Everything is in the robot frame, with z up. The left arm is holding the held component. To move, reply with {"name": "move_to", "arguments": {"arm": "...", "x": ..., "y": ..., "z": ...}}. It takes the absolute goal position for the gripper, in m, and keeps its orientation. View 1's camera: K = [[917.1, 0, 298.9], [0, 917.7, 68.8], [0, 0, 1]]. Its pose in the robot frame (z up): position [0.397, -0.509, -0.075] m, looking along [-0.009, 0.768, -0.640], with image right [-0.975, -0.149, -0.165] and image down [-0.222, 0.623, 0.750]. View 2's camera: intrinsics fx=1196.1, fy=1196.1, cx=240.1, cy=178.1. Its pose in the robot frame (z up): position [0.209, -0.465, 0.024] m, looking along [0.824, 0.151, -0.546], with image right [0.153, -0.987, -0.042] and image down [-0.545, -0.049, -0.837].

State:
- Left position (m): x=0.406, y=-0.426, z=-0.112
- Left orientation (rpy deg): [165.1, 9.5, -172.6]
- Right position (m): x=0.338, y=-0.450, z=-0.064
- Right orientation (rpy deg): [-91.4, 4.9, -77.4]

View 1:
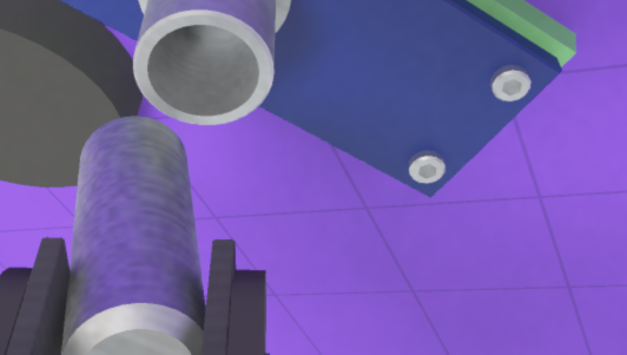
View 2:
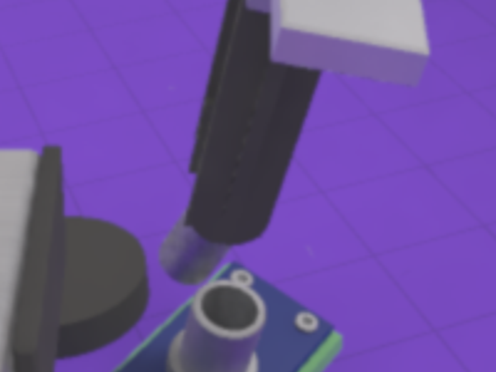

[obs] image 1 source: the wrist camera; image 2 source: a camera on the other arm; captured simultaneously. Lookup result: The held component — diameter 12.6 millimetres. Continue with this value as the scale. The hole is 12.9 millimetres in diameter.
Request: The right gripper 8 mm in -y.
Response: {"name": "move_to", "arguments": {"arm": "right", "x": 0.338, "y": -0.458, "z": -0.064}}

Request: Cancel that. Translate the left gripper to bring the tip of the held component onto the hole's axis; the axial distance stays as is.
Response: {"name": "move_to", "arguments": {"arm": "left", "x": 0.399, "y": -0.438, "z": -0.116}}
